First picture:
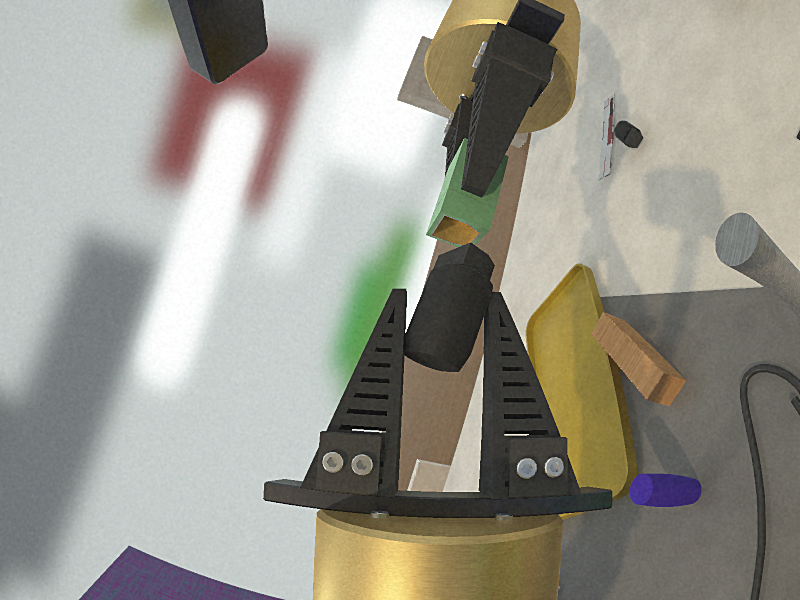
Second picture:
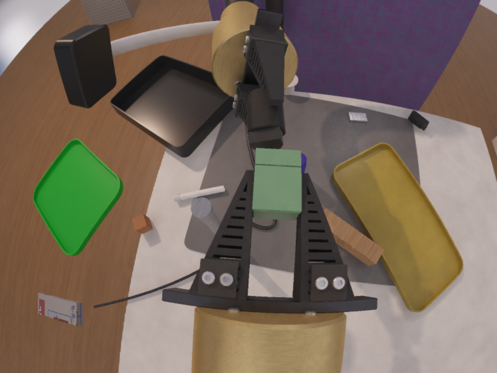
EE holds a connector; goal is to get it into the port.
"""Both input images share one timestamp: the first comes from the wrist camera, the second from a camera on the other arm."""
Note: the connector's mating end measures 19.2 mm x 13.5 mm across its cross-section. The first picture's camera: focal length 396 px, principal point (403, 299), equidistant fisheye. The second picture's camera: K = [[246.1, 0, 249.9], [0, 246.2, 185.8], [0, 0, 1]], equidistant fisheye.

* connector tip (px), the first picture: (468, 258)
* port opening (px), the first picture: (455, 232)
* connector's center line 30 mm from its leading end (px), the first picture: (439, 337)
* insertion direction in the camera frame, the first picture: [0.31, -0.92, 0.23]
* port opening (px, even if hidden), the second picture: (277, 156)
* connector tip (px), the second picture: (267, 146)
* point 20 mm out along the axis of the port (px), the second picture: (277, 127)
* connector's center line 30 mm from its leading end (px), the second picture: (265, 105)
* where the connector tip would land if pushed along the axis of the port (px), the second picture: (266, 161)
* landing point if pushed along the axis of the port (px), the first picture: (475, 233)
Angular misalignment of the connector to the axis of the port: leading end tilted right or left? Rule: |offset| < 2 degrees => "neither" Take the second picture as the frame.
right
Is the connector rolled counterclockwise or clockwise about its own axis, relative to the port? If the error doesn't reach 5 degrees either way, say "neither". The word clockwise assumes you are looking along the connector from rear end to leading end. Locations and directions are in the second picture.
clockwise
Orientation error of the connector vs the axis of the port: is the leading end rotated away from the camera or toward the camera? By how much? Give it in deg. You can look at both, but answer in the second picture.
away, 4 degrees
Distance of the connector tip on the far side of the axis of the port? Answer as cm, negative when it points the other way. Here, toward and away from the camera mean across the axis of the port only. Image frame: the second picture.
0.6
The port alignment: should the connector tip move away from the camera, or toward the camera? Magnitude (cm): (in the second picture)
toward, 0.6 cm
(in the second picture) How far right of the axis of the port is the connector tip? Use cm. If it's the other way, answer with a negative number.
-0.6
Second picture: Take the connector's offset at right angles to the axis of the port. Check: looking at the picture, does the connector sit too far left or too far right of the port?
Too far left
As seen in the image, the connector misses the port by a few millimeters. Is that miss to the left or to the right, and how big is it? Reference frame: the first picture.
To the right, 7 mm
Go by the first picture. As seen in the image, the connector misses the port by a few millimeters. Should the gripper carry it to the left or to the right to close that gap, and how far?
To the left, 7 mm
